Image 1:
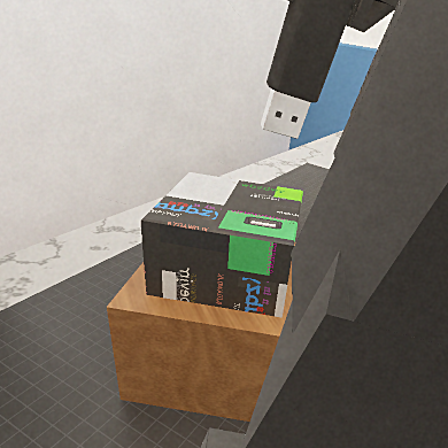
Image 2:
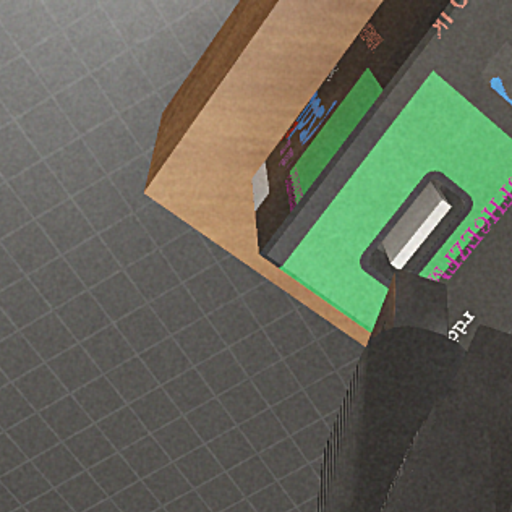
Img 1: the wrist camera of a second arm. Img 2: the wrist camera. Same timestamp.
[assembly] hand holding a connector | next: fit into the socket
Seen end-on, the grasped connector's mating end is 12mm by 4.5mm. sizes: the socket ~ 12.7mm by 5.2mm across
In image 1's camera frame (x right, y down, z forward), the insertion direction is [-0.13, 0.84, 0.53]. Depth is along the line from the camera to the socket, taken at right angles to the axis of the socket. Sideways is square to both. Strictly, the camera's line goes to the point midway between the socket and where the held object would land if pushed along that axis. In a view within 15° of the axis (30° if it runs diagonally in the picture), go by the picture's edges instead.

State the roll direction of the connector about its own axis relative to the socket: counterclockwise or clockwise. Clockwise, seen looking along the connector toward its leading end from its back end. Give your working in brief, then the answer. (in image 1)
Across its leading end, its midline runs from (261, 127) to (296, 136)
Matched to the socket, that would run from (261, 125) to (296, 138)
So it's rolled about 20° counterclockwise
Answer: Counterclockwise
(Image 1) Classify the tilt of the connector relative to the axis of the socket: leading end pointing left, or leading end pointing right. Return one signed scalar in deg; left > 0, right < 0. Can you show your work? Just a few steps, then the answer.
Leading end at (279, 132)
30 mm back along its center line: (313, 27)
If it were straight, that would be at (292, 20)
The difference has a component of 21.8 px right
At about 3.63 px/mm, that's 21.8 / 3.63 = 6.0 mm
Its back end leans asin(6.0 / 30) = 12° that way, so its leading end points left
Answer: +12
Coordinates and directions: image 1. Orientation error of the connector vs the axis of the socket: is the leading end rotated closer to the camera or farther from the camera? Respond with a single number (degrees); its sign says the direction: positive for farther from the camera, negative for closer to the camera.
+3
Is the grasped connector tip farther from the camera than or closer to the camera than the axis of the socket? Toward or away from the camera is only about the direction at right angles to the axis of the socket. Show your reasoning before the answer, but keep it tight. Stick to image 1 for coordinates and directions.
Image 1: leading end at (279, 132), socket at (263, 222)
Image 2: leading end at (398, 334), socket at (415, 233)
Let g be the gap along the axis, d the offset away from image 1's camera, and s the offset to the right in image 1
s ≈ 1.8 mm
In image 1 it looks 29.1 mm out along the axis: 0.9 g + 0.44 d = 29.1
In image 2 it looks 6.8 mm out along the axis: 0.34 g + 0.82 d + 0.46 s = 6.8
Solving: g = 36.1 mm, d = -7.7 mm
Answer: Closer
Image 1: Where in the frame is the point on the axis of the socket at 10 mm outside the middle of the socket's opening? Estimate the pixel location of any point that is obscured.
(266, 198)
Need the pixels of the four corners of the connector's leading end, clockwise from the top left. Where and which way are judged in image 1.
(260, 124), (294, 134), (297, 139), (262, 129)
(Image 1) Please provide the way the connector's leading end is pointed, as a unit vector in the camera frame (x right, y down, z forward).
[-0.33, 0.77, 0.54]
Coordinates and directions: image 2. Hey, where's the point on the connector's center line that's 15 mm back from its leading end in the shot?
(395, 437)
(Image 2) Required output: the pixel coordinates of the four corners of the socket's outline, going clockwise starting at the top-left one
(433, 176), (467, 203), (398, 287), (365, 262)
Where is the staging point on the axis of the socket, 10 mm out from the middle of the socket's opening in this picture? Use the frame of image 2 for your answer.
(430, 261)
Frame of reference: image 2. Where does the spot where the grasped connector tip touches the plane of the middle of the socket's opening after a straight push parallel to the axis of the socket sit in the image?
(353, 212)
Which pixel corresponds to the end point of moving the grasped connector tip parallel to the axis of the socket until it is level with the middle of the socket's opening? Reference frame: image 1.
(267, 232)
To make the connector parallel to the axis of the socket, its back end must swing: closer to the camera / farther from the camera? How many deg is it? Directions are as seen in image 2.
4° closer
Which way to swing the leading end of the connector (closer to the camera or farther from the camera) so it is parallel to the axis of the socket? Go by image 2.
Farther
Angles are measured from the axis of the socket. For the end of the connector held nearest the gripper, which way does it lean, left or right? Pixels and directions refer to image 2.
left
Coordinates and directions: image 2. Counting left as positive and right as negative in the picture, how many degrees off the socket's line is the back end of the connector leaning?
11°
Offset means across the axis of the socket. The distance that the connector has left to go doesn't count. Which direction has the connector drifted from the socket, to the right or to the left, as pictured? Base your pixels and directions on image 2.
It has drifted to the left.
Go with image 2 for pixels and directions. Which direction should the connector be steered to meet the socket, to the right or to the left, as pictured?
It should be steered to the right.
